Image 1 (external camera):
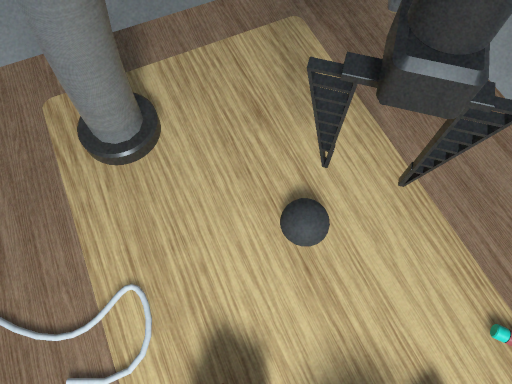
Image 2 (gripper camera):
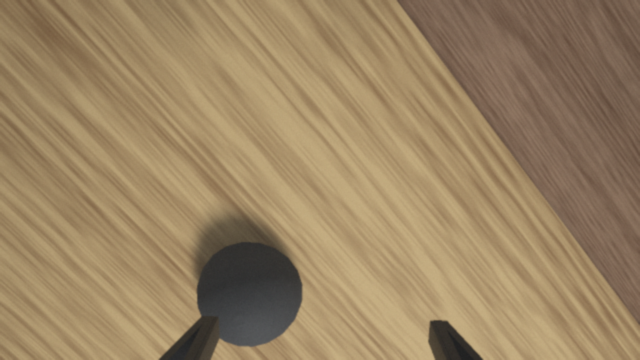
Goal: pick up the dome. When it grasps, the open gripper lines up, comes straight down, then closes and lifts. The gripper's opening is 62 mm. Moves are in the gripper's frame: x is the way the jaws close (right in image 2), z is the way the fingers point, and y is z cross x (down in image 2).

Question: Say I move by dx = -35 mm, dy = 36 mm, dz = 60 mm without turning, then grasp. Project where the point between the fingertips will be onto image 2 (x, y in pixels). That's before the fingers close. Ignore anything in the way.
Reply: [247, 319]

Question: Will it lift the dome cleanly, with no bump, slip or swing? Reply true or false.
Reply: false

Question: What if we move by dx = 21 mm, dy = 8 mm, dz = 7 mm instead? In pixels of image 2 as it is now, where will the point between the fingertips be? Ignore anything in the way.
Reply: [390, 338]

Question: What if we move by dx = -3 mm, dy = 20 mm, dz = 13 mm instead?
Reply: [313, 359]
